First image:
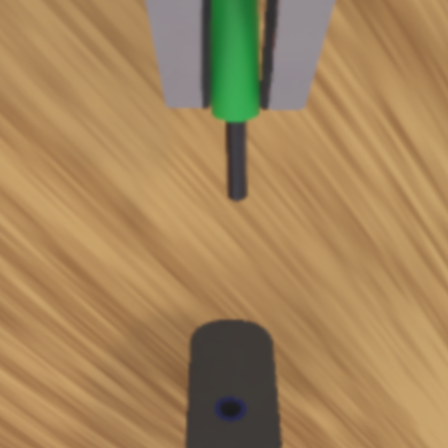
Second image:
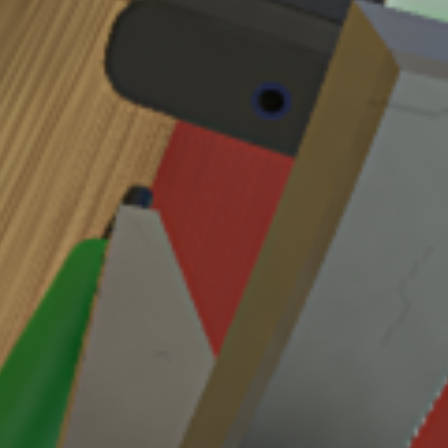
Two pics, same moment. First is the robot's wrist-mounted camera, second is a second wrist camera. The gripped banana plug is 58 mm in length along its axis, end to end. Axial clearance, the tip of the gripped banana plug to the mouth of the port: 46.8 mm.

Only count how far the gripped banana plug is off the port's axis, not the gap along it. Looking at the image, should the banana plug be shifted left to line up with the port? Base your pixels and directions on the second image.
No

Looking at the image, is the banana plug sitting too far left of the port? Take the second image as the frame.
Yes
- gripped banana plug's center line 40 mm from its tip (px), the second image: [39, 389]
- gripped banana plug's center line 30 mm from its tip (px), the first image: [233, 48]
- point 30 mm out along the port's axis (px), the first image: [235, 308]
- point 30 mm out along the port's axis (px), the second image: [250, 174]

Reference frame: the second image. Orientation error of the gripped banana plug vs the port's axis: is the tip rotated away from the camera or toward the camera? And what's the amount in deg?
toward, 2.7°

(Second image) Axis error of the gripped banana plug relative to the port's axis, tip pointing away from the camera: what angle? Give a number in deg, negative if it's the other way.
-2.7
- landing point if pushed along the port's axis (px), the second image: [201, 76]
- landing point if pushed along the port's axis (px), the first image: [230, 366]
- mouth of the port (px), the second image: [271, 101]
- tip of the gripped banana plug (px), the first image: [237, 198]
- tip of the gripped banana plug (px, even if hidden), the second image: [140, 195]
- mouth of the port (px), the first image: [230, 408]
